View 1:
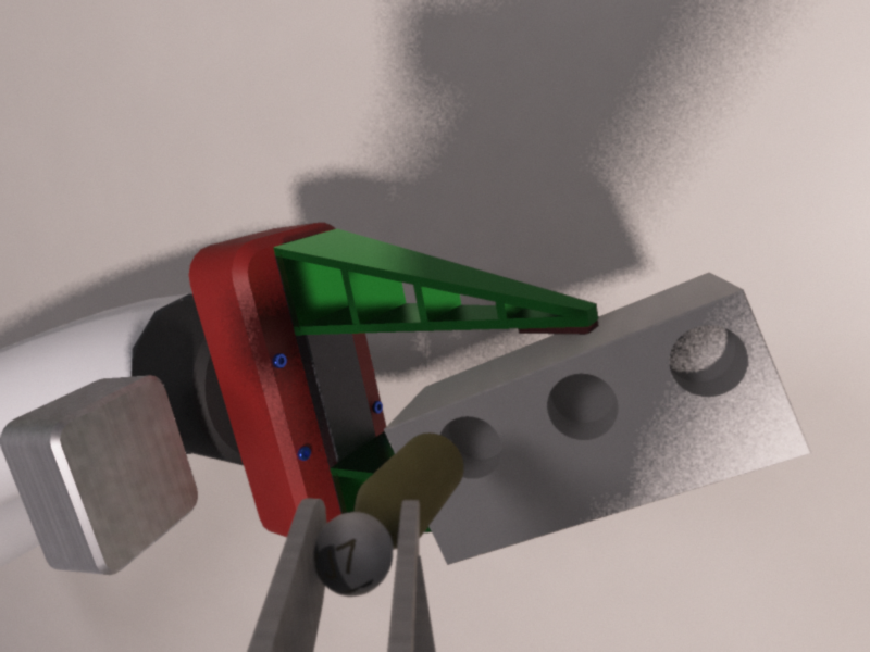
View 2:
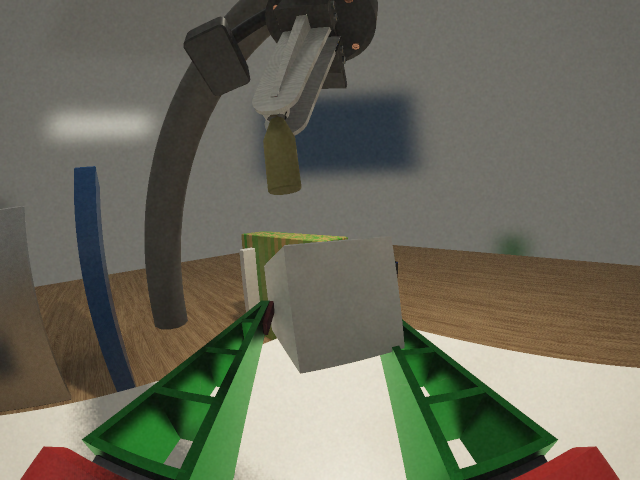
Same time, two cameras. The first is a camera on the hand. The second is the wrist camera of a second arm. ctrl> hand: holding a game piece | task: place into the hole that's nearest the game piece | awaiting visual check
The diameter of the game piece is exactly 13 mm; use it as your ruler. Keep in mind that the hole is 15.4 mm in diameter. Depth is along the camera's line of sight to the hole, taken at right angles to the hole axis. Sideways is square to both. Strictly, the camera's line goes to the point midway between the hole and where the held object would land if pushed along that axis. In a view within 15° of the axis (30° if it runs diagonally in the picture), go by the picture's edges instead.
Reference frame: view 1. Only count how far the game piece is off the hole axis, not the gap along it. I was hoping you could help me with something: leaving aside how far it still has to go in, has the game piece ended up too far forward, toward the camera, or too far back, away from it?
forward
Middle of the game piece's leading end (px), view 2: (285, 191)
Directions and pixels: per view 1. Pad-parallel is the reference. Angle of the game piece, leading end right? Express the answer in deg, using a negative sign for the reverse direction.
18
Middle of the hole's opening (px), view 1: (469, 447)
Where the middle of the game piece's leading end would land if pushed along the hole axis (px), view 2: (291, 250)
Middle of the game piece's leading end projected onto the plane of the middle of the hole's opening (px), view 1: (456, 425)
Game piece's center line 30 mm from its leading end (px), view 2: (277, 122)
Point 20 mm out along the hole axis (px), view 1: (451, 482)
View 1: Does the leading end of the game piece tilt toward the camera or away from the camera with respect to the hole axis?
Toward
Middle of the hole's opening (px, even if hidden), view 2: (306, 249)
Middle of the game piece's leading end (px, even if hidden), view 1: (433, 463)
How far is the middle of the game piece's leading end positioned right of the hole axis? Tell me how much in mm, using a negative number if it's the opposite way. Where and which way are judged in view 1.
-5.1
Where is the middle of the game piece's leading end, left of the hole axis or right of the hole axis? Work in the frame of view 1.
Left
